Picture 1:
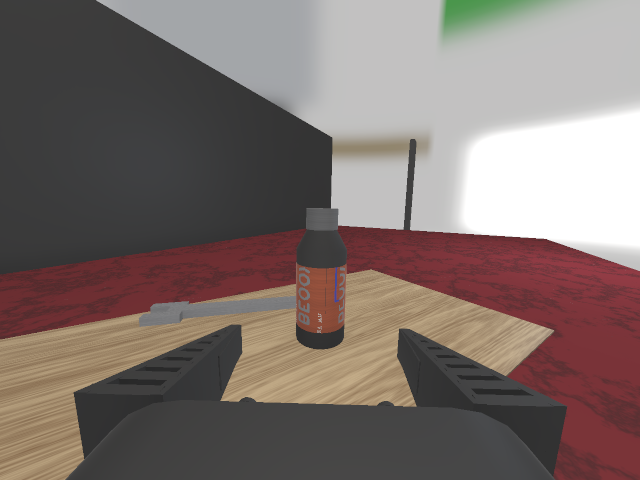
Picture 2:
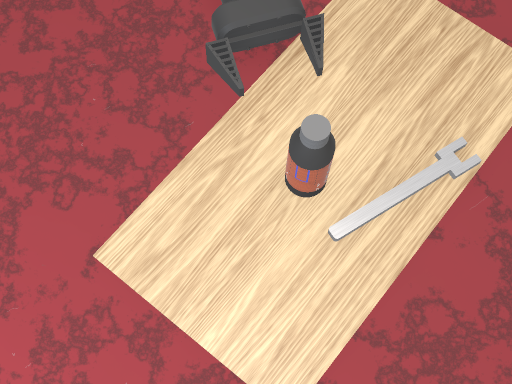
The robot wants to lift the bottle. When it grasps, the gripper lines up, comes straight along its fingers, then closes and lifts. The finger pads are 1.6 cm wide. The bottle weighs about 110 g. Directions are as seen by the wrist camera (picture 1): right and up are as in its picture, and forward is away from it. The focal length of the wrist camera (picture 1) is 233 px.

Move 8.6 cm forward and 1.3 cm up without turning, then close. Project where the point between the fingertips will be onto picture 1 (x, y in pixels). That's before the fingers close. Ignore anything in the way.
(319, 284)

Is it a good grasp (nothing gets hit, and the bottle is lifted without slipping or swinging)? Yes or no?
Yes
